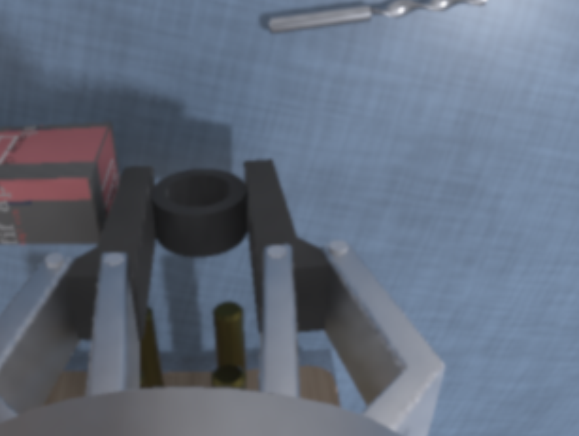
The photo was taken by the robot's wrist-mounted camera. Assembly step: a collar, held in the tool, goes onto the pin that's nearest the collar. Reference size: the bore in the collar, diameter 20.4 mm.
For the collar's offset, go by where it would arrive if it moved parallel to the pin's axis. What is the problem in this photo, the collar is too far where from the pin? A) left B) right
A
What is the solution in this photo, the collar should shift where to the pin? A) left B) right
B
